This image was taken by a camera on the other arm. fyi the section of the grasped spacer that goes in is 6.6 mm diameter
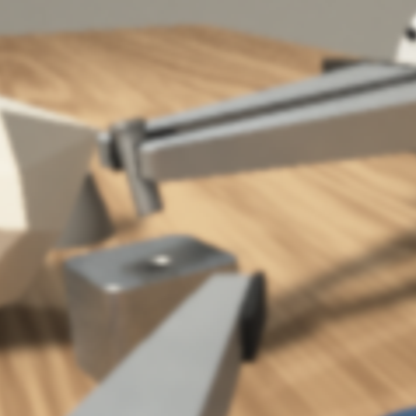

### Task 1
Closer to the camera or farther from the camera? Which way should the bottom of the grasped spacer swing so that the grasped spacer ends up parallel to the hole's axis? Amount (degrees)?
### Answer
Unclear from this view: probably between 1° farther and 30° farther. A closer look or another angle would help.
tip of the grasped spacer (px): (151, 213)
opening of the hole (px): (154, 265)
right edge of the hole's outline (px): (172, 263)
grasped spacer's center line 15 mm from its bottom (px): (133, 150)
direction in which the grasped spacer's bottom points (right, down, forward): [0.26, 0.96, 0.01]
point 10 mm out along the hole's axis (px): (150, 224)
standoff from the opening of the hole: 12.5 mm
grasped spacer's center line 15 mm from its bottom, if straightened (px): (145, 149)
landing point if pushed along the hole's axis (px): (156, 264)
